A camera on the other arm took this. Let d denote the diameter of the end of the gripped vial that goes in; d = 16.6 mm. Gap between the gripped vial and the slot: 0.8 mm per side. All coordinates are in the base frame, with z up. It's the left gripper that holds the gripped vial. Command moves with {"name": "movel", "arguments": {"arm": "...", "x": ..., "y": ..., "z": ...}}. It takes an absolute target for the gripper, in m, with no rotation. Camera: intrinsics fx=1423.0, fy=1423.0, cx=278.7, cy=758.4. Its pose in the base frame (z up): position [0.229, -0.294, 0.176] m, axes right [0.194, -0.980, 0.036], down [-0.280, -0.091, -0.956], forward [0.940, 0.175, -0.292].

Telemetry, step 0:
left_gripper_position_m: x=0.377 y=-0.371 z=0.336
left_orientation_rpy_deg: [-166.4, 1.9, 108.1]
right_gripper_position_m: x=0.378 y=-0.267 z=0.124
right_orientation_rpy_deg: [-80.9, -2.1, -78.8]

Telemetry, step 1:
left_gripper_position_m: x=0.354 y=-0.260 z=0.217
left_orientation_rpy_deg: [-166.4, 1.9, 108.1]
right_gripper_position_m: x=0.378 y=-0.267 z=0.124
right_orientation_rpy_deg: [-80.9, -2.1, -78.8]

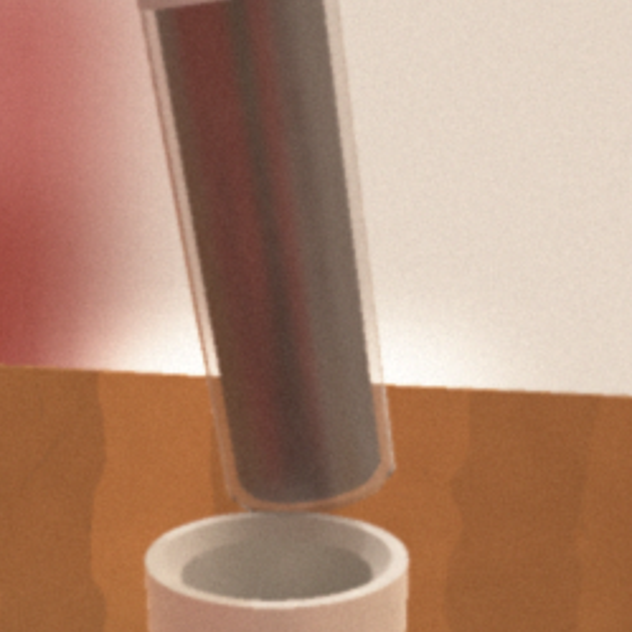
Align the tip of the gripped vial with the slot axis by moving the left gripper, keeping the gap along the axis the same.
{"name": "movel", "arguments": {"arm": "left", "x": 0.345, "y": -0.258, "z": 0.215}}
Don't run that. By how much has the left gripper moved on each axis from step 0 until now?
x=-0.023 y=0.111 z=-0.119
